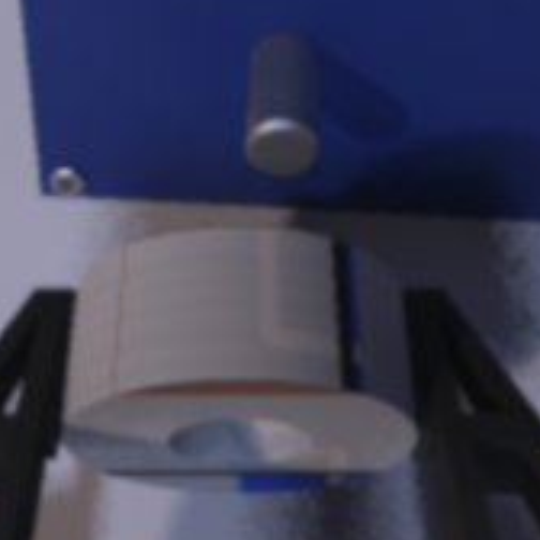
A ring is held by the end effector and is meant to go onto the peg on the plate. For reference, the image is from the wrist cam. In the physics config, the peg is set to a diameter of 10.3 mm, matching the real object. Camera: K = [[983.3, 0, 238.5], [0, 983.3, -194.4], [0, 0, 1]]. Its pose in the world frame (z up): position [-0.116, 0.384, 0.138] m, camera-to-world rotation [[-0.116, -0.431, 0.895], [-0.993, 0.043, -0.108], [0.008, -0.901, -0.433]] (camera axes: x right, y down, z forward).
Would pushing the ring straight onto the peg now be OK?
Not yet. Tilt the ring's tail end 4° left and 16° towards the camera, pivoting on its leading end. Move the ring 4.7 mm right and 2.7 mm towards the camera. Then guide it straight on.

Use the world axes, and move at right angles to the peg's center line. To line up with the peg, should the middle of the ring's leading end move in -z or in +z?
+z

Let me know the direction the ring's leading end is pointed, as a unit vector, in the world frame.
[0.96, -0.11, 0.27]

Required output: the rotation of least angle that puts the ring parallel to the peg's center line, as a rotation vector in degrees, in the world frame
[3, 16, -3]

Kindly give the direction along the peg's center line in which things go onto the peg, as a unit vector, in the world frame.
[0.98, -0.18, 0.00]

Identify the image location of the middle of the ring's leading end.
(239, 298)

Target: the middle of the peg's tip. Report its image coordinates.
(282, 152)

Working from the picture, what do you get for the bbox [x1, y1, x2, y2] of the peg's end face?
[251, 128, 313, 175]

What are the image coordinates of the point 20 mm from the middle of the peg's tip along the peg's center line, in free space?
(279, 276)

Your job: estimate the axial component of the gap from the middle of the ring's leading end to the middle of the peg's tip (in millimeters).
21.4

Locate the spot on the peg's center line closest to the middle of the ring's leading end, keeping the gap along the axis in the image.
(278, 286)

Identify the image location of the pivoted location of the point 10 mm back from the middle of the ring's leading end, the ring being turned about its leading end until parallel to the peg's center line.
(233, 377)
